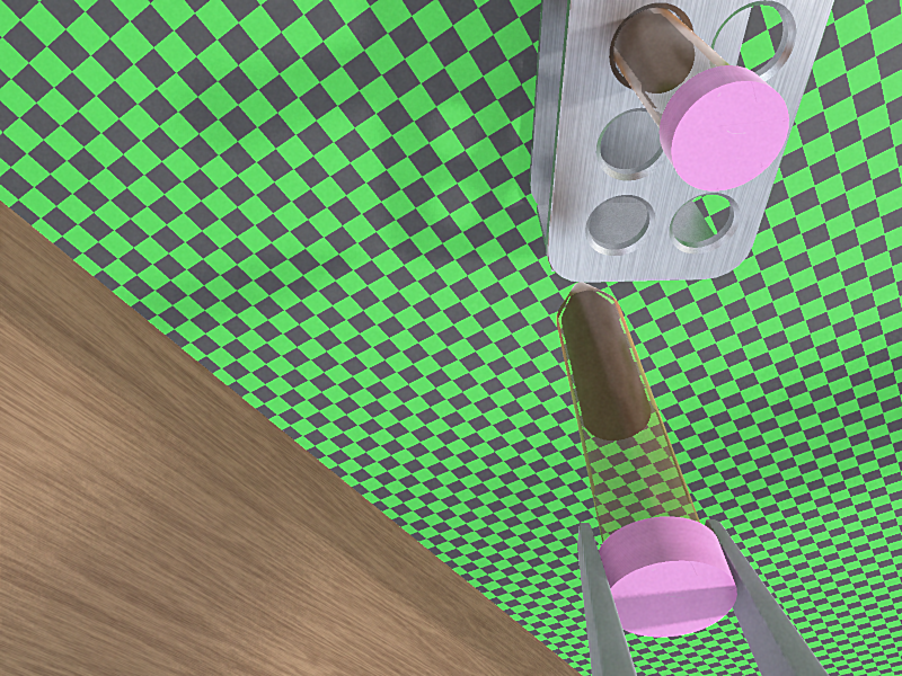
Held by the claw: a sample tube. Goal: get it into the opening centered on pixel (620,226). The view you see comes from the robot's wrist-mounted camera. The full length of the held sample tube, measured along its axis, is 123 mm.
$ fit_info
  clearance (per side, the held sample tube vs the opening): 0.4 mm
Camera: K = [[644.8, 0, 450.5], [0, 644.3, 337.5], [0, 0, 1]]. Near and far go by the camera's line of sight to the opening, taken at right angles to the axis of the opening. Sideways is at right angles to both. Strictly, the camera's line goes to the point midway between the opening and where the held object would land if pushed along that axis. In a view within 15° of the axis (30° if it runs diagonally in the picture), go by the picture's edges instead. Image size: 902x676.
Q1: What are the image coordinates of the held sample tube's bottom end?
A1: (580, 288)

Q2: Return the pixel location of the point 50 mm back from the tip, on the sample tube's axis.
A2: (605, 375)

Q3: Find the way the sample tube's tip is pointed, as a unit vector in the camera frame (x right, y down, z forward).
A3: [0.02, -0.57, 0.82]

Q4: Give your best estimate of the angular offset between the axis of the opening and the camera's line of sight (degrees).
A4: 34°

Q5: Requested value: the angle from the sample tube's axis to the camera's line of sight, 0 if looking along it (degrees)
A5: 32°

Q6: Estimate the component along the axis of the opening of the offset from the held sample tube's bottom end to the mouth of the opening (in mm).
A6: 20.9 mm

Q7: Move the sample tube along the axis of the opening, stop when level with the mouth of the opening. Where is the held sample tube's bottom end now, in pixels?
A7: (570, 256)

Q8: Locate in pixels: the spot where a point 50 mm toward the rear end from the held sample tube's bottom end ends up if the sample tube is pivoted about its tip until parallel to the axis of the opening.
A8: (609, 387)

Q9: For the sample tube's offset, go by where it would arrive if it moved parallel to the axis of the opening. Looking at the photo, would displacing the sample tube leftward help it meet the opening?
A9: No

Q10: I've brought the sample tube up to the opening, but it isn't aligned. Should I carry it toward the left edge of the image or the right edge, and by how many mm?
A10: The right edge, 20.6 mm

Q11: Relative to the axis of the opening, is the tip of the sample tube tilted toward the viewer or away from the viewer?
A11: Away

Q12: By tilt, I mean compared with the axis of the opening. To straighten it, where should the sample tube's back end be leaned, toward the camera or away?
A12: It should be leaned away from the camera.

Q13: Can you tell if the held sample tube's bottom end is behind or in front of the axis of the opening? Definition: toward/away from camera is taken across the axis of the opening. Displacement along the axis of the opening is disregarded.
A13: Behind

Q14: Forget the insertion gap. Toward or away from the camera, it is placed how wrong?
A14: Too far away from the camera
